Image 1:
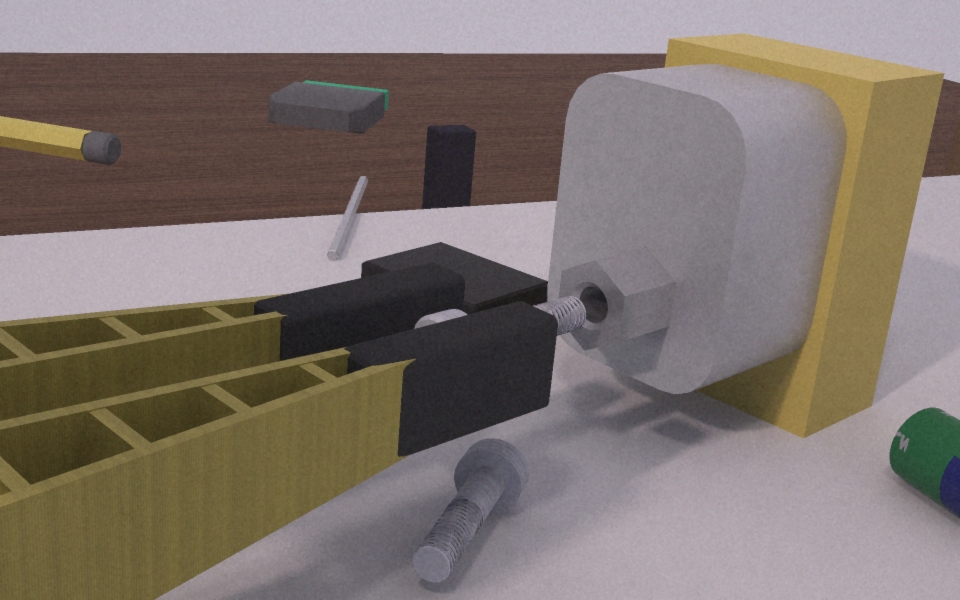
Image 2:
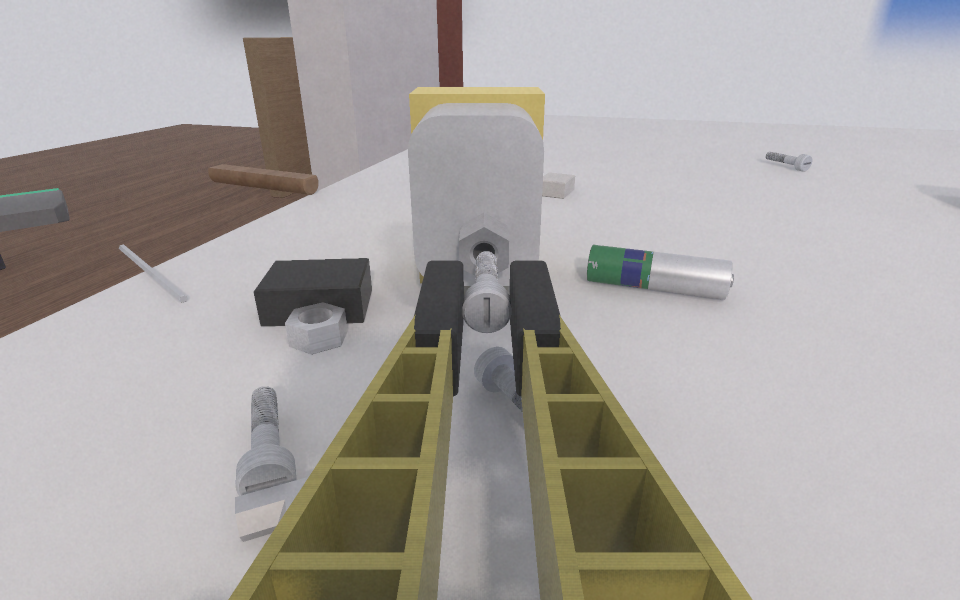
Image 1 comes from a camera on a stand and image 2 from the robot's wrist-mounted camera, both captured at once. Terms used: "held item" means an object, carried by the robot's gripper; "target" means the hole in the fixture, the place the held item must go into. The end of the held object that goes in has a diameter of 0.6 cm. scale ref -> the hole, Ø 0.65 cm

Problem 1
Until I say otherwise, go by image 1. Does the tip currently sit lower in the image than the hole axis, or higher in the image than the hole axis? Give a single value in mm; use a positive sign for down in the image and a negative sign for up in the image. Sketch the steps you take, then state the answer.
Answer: Tip at (574, 312), hole at (589, 306)
Gap along the axis ≈ 4.7 mm
Pushed straight in, it lands at (592, 307)
Its miss has a component of 2.1 px down in the image
Scale that way ≈ 5.86 px/mm
Offset = 2.1 / 5.86 = 0.4 mm
=> 0.4
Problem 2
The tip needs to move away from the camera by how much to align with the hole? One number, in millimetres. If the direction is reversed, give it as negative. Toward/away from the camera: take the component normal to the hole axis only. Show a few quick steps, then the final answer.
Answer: Image 1: tip at (574, 312), hole at (589, 306)
Image 2: tip at (486, 260), hole at (484, 254)
Let g be the gap along the axis, d the offset away from image 1's camera, and s the offset downward in image 1
s ≈ 0.4 mm
In image 1 it looks 2.8 mm out along the axis: 0.69 g + 0.73 d = 2.8
In image 2 it looks 0.7 mm across the axis (right is positive): -0.86 d + 0.51 s = 0.7
Solving: g = 4.7 mm, d = -0.6 mm
=> 0.6
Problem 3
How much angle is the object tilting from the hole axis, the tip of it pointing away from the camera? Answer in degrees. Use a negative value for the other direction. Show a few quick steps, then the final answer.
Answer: If it were straight, the object would be seen about 44° from end-on
It's seen about 44° from end-on
Its rear end leans 44 - 44 = 0°
=> 0
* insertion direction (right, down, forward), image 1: [0.72, -0.18, 0.66]
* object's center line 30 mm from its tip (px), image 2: (486, 309)
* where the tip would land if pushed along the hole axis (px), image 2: (486, 254)
